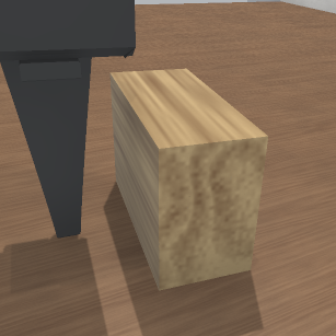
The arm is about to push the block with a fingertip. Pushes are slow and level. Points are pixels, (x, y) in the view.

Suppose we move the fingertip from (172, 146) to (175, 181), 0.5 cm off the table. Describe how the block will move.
It slides along with almost no turn.
